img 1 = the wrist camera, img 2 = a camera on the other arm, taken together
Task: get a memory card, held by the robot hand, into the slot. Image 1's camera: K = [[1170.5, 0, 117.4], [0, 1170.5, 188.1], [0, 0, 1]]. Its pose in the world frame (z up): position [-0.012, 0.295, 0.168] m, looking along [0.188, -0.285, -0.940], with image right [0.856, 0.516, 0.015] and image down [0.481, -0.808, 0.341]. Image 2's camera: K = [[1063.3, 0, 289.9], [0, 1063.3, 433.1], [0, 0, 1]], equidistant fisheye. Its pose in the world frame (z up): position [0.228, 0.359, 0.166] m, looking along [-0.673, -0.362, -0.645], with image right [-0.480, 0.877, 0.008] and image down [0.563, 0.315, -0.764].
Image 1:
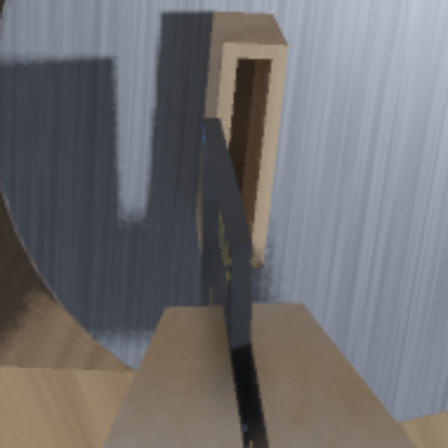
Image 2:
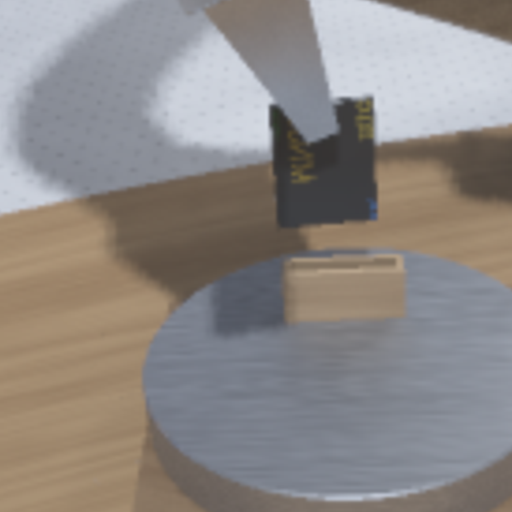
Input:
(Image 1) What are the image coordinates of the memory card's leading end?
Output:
(210, 214)

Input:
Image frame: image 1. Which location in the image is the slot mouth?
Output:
(244, 160)

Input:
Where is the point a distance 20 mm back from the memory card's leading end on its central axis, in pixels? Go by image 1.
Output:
(226, 299)

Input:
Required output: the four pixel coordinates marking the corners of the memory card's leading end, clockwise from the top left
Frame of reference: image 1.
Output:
(201, 117), (219, 116), (218, 304), (201, 304)

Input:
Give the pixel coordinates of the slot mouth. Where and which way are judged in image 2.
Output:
(342, 264)

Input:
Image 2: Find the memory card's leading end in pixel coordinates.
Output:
(327, 222)

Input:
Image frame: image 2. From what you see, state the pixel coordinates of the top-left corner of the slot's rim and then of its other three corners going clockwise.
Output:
(289, 262), (395, 257), (396, 266), (288, 271)

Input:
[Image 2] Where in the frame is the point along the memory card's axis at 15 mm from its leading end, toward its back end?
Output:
(324, 167)

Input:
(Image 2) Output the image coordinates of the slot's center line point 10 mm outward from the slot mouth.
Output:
(341, 228)

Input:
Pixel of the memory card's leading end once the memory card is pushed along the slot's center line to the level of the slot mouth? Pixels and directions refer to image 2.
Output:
(329, 255)

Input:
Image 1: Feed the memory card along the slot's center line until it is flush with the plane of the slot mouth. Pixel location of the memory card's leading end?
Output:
(204, 182)

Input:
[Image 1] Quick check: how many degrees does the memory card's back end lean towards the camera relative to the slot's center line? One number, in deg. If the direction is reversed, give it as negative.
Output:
0

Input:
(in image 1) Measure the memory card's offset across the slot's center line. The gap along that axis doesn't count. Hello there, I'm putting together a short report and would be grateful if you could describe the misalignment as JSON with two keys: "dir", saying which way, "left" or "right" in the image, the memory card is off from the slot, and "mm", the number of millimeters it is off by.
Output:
{"dir": "left", "mm": 5.4}

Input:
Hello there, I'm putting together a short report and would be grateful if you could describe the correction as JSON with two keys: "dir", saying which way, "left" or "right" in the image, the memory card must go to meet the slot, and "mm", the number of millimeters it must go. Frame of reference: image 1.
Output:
{"dir": "right", "mm": 5.4}

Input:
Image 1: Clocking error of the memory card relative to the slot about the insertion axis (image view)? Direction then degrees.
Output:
CCW 5 deg

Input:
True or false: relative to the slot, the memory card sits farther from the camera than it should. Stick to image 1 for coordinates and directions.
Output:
True

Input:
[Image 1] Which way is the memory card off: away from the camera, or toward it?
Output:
away
